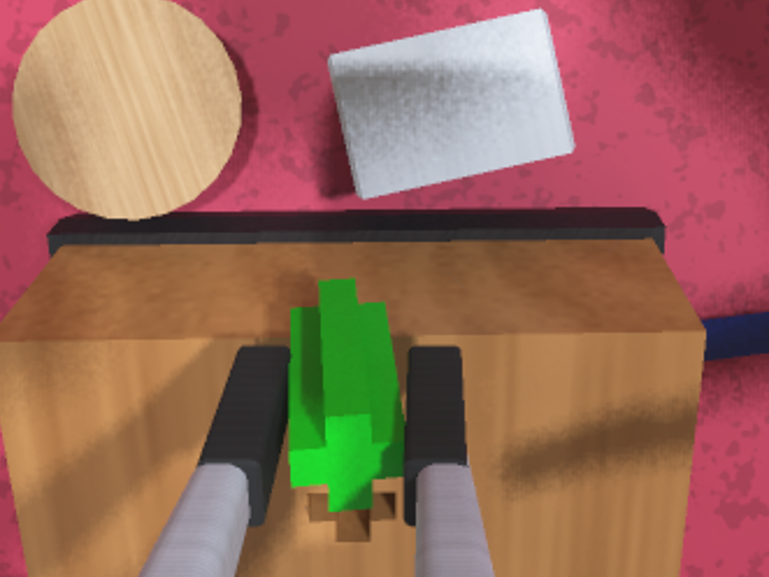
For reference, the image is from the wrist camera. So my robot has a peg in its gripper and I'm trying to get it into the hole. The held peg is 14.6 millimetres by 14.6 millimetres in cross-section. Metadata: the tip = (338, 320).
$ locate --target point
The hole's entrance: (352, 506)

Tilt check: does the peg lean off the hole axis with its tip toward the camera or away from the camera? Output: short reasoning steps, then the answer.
Tip at (338, 320)
30 mm back along its center line: (348, 447)
If it were straight, that would be at (322, 441)
The difference has a component of 5.2 px away from the camera
At about 6.6 px/mm, that's 5.2 / 6.6 = 0.8 mm
Its rear end leans asin(0.8 / 30) = 2° that way, so its tip points toward the camera
=> Toward
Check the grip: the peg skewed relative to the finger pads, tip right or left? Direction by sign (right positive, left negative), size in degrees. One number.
-8
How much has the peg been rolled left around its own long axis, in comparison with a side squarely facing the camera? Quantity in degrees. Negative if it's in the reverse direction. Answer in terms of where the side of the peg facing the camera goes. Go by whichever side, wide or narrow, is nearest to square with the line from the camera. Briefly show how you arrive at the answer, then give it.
Across its tip, its midline runs from (291, 323) to (384, 317)
Square to the camera, that would run from (291, 324) to (384, 315)
So it's rolled about 2° right
=> -2
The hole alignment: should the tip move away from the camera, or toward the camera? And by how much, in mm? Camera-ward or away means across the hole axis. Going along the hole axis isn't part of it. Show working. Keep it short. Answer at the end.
Tip at (338, 320), hole at (352, 506)
Gap along the axis ≈ 1.0 mm
Pushed straight in, it lands at (338, 316)
Its miss has a component of 188.2 px toward the camera
Scale that way ≈ 5.16 px/mm
Offset = 188.2 / 5.16 = 36.5 mm
=> Away, 36.5 mm
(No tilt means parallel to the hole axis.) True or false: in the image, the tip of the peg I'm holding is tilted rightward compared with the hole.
False
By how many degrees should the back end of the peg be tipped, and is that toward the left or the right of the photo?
6°, toward the left.
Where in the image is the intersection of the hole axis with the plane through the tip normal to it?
(351, 511)
